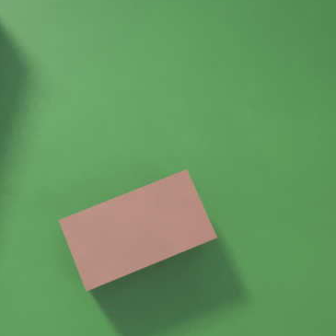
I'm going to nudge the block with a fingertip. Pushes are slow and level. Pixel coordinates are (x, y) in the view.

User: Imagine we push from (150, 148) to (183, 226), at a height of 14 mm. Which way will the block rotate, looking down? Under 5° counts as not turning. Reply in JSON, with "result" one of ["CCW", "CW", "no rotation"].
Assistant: {"result": "CW"}
